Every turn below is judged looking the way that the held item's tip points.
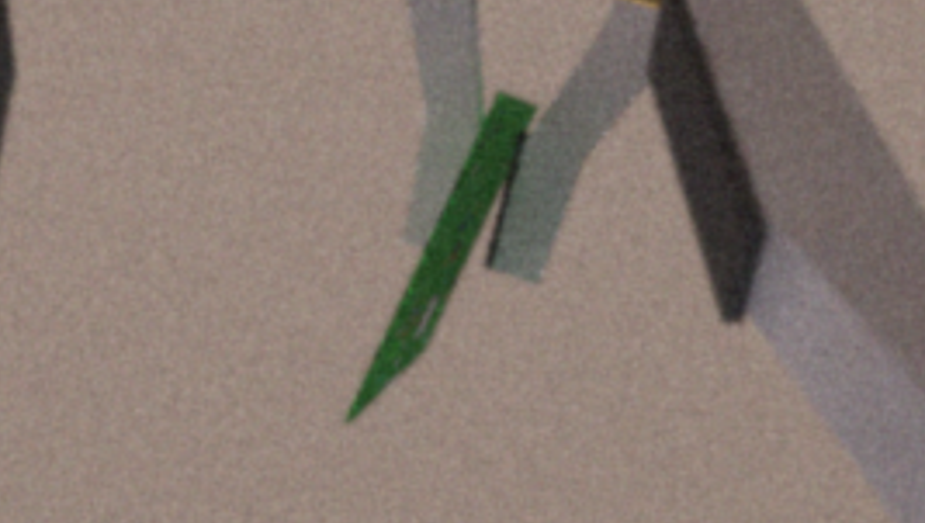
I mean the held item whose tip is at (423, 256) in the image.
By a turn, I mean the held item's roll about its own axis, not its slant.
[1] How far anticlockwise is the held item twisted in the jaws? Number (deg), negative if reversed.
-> 10
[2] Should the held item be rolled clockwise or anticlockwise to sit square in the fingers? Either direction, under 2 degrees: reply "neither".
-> clockwise
